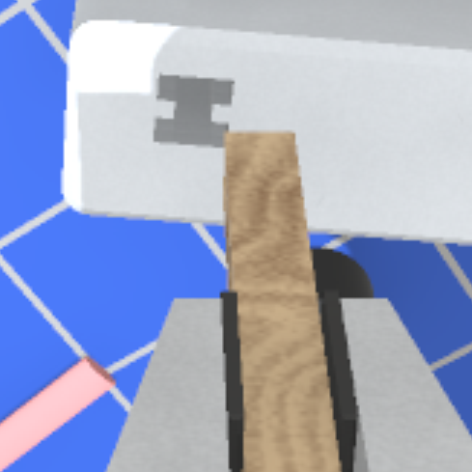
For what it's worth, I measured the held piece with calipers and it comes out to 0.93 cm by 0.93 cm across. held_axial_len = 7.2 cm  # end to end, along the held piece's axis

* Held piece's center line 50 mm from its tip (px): x=279, y=389
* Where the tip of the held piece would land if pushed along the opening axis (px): x=254, y=112
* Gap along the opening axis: 15.1 mm
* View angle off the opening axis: 26.0°
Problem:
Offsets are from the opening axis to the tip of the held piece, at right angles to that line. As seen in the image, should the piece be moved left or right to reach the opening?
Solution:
Left
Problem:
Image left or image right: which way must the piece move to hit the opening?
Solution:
Image left
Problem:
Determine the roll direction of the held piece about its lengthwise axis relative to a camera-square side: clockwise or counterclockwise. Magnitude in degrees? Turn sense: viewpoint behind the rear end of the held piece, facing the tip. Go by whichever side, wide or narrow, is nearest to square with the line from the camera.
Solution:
Clockwise, 6.7°
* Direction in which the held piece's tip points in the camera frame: [0.00, -0.60, 0.80]
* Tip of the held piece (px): x=257, y=162
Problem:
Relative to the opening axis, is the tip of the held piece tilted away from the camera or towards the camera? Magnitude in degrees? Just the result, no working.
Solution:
Towards, 1.5°
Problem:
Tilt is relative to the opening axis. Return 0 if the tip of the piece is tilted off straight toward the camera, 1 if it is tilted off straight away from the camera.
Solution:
0
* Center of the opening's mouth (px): x=193, y=111
